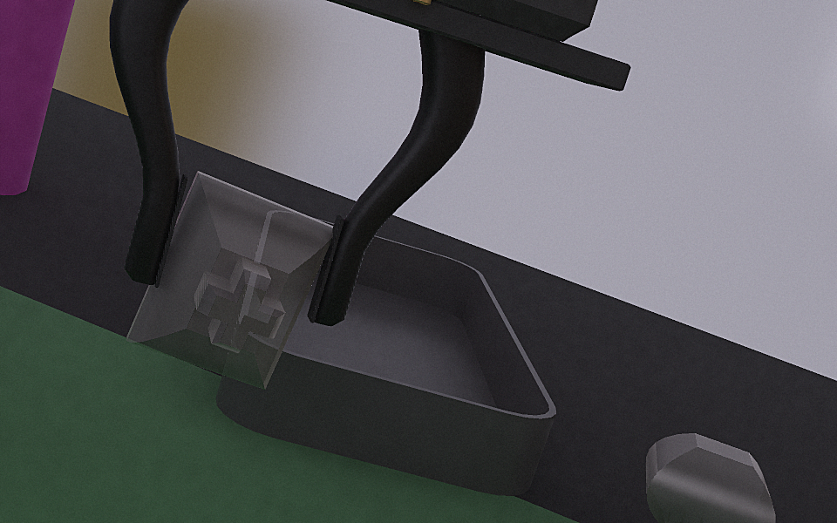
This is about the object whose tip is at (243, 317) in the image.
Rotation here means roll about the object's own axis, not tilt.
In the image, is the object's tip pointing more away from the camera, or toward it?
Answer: toward
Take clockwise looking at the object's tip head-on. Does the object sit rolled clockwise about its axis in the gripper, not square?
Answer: yes
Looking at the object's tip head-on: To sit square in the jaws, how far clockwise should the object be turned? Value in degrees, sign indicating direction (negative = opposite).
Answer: -8
